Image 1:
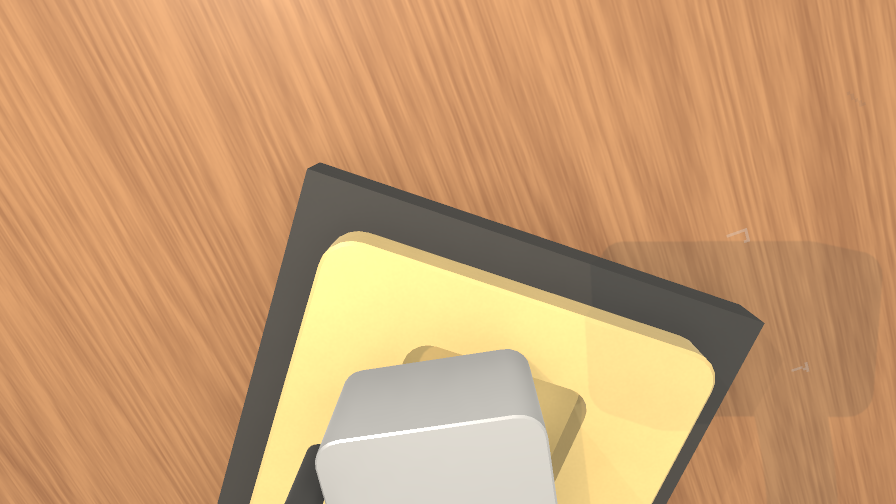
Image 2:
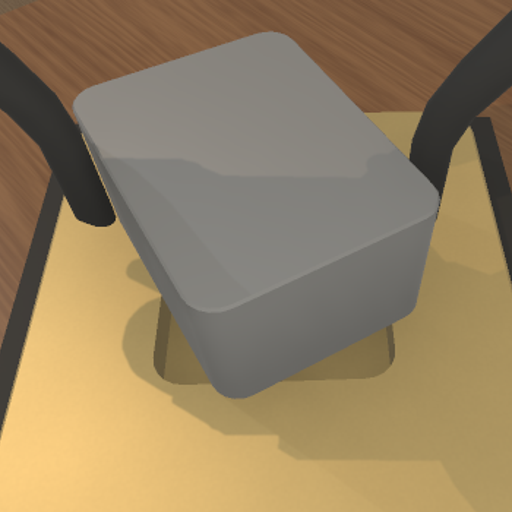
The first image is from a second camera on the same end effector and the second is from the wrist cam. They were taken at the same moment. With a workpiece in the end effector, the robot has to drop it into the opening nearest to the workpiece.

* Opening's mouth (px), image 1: (462,469)
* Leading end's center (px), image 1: (452,463)
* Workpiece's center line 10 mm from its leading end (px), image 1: (452,492)
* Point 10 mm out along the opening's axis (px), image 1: (463,499)
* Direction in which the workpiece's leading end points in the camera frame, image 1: [0.02, -0.28, 0.96]
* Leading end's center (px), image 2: (261,254)
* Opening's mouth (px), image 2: (275,257)
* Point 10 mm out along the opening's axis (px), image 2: (271,222)
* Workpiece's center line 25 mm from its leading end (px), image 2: (247,154)
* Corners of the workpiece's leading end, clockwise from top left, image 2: (111,207), (287,139), (427,306), (226,410)
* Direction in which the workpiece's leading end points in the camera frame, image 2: [-0.02, 0.52, 0.86]
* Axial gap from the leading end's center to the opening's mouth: 0.1 mm
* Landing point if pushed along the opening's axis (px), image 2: (261,254)
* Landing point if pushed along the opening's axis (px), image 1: (452,463)
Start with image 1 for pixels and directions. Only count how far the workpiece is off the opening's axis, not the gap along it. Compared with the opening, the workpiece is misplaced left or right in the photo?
Left
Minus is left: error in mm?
-2.4 mm
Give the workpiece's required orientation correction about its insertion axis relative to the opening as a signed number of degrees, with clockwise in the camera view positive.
29°
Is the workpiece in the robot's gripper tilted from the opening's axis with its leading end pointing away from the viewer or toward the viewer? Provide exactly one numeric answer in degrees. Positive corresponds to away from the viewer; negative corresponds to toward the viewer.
0
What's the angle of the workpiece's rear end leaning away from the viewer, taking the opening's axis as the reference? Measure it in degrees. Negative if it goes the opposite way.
0
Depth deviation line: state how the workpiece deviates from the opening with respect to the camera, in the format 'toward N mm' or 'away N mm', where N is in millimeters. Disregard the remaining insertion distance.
toward 1.7 mm
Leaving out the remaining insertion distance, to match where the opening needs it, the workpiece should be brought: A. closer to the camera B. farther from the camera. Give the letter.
B
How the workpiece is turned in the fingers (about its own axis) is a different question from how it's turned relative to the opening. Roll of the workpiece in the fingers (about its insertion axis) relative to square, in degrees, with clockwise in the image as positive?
-31°
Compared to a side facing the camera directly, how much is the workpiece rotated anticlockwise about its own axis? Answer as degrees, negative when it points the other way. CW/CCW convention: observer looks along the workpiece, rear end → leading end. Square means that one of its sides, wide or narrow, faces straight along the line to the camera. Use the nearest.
10
